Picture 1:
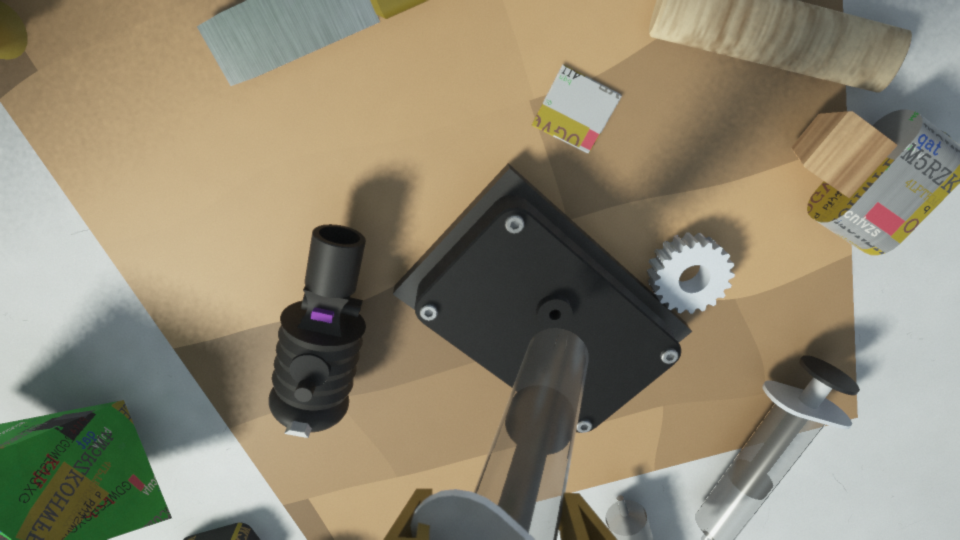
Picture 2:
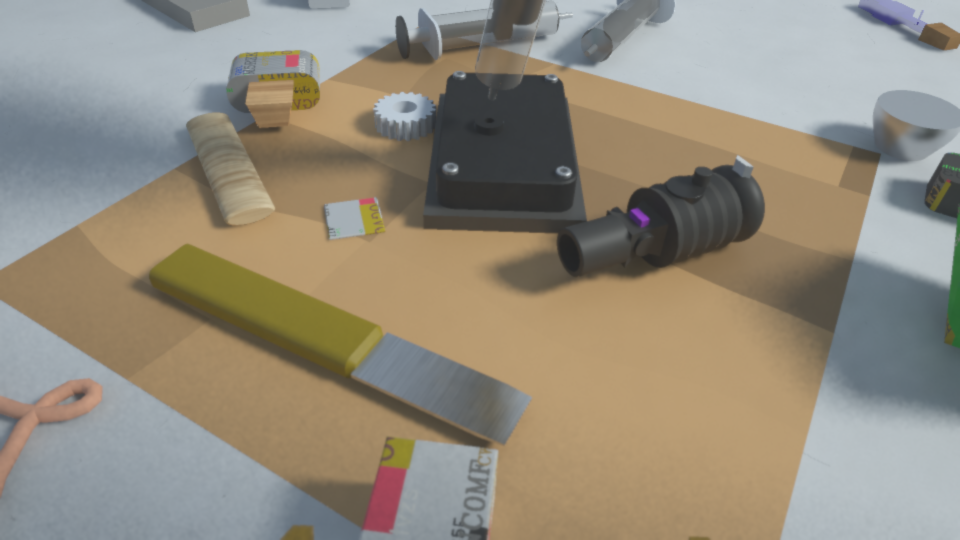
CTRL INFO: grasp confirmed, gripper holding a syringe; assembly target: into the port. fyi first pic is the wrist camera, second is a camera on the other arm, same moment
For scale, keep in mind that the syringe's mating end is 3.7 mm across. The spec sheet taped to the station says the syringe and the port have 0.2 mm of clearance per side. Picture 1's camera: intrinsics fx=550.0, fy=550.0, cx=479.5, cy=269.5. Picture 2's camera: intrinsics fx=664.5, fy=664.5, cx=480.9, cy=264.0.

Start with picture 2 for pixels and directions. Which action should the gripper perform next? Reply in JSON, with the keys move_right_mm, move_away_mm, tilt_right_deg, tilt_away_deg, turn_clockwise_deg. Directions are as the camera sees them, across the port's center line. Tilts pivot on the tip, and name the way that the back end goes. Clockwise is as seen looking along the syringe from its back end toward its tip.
{"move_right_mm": -0.6, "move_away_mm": -2.5, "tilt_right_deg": -10, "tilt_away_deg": 15, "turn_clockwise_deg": 0}
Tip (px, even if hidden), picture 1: (563, 334)
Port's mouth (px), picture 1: (555, 314)
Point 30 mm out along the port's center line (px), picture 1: (571, 369)
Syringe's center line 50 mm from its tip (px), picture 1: (535, 437)
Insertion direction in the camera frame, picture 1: [-0.03, -0.44, 0.90]
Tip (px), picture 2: (491, 97)
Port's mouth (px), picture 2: (489, 120)
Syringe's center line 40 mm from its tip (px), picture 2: (515, 10)
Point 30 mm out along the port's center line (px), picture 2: (492, 47)
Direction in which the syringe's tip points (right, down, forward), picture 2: [-0.19, 0.54, 0.82]
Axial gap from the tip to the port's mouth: 8.7 mm
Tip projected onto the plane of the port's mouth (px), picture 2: (490, 117)
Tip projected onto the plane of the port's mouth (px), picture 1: (558, 320)
